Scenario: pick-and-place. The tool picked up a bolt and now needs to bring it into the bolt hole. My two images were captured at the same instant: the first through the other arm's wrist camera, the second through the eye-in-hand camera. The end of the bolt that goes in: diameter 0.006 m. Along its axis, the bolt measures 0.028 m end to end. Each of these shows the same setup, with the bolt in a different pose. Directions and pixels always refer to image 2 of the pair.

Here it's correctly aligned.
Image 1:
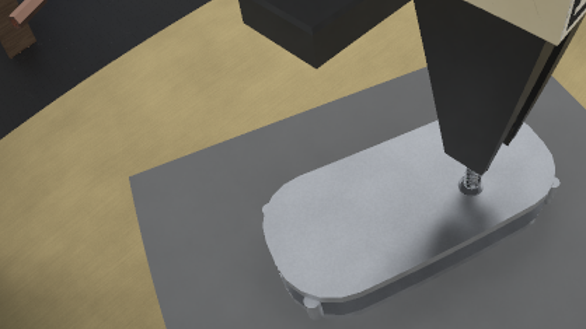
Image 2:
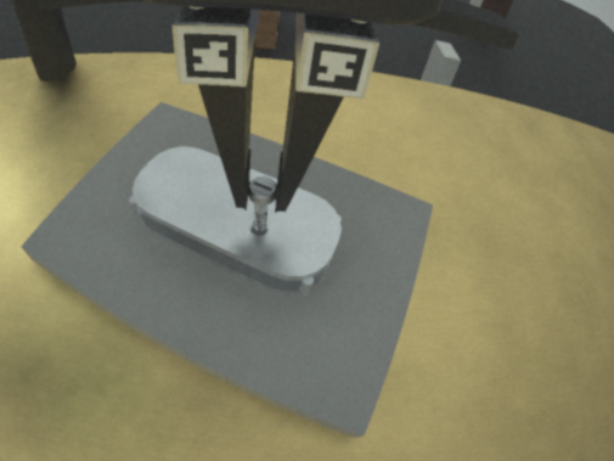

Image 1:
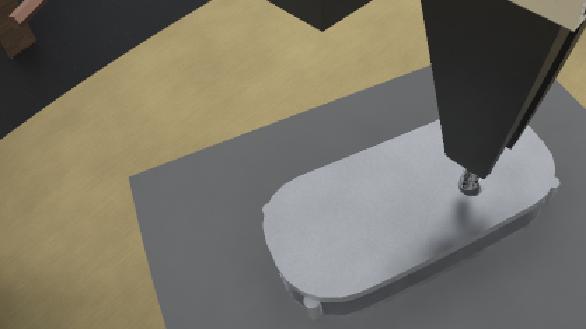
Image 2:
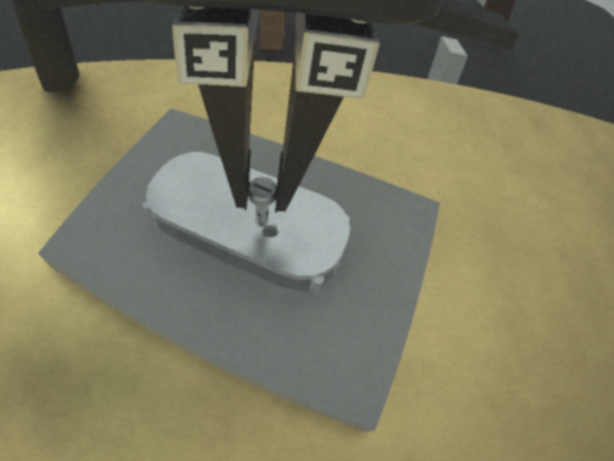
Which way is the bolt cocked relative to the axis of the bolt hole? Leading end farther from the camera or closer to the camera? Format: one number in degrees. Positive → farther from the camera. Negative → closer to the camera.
6
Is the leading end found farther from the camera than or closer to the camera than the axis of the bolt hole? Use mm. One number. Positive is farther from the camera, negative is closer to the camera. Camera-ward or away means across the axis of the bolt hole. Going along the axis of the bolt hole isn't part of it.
0
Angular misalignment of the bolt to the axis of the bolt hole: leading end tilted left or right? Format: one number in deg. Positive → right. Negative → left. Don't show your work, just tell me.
0

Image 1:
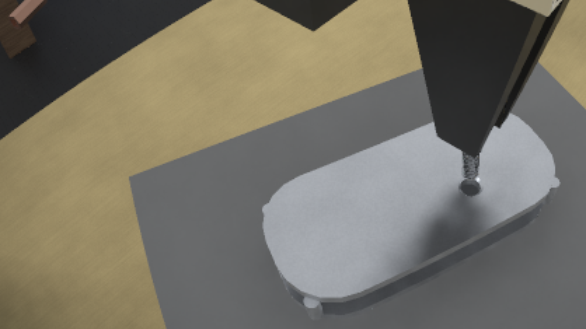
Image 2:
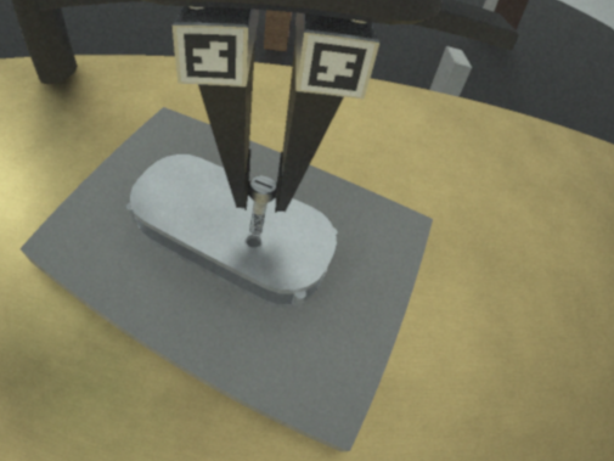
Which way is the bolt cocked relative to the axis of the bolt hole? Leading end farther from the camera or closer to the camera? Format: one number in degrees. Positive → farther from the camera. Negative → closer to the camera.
-9
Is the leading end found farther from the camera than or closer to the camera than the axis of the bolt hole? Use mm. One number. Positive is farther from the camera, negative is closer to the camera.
1
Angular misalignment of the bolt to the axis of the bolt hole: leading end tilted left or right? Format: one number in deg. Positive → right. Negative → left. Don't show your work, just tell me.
-4

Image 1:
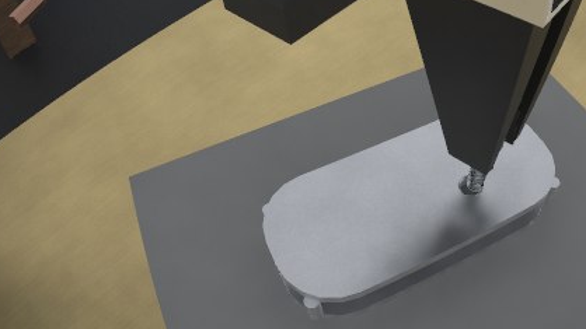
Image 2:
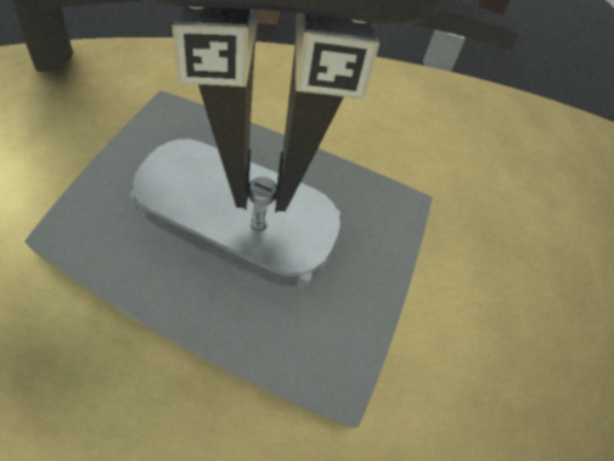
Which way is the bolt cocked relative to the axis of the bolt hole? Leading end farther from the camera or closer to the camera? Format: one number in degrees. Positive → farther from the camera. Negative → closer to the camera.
-1
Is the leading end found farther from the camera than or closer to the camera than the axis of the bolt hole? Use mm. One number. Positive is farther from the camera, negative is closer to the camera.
-2
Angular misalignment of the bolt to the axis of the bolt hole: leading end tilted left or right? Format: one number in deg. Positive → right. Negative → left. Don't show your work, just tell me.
-2
